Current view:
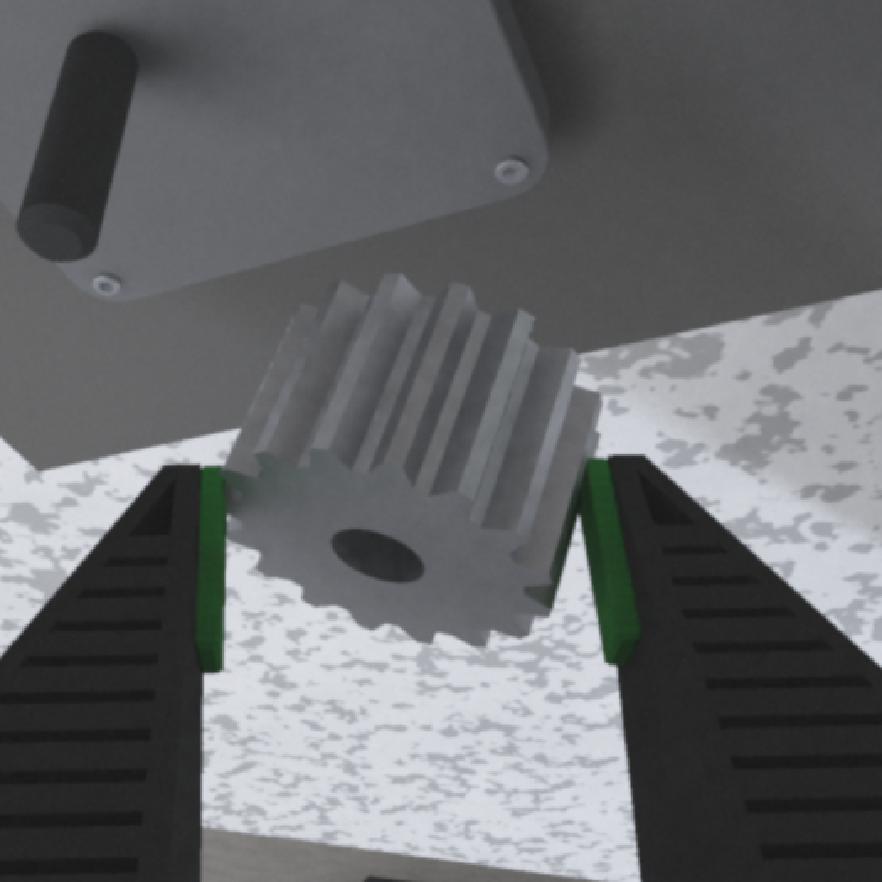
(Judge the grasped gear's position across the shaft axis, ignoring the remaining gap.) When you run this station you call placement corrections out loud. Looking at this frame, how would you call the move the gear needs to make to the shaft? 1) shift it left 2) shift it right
1
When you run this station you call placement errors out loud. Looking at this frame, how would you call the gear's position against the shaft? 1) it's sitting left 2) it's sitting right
2
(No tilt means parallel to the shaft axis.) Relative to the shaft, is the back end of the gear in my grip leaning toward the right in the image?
No
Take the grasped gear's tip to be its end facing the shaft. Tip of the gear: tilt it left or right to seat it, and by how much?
Left by 15°
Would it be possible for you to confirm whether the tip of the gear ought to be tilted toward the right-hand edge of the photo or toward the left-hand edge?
It ought to be tilted toward the left-hand edge.
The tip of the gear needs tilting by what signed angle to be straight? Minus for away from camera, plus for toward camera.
-4°
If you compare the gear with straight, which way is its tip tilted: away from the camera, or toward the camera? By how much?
Toward the camera, 4 degrees
